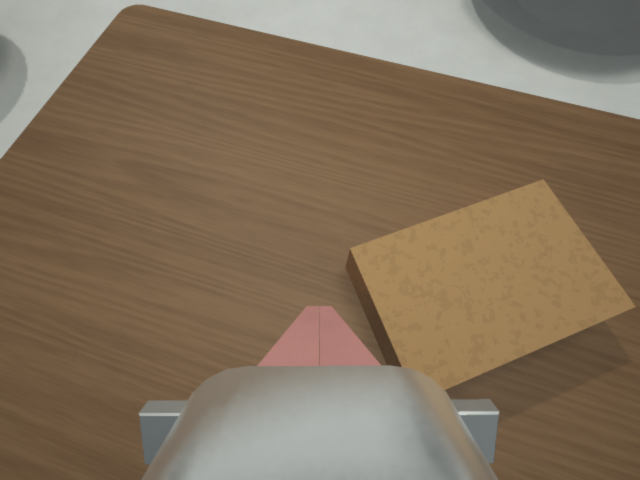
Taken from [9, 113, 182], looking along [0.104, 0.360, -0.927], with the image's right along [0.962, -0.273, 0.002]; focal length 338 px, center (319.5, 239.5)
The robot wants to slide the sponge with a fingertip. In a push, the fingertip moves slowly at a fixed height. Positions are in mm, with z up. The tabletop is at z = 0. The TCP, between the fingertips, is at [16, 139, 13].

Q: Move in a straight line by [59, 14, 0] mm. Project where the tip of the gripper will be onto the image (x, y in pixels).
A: [420, 260]

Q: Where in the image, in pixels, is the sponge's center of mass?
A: [474, 284]

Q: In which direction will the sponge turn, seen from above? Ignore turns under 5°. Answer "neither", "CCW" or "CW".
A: CW

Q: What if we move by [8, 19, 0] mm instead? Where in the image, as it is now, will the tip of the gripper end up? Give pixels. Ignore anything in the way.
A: [323, 276]

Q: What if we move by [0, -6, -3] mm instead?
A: [322, 330]

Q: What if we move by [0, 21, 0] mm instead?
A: [308, 278]

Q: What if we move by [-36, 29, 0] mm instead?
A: [235, 280]
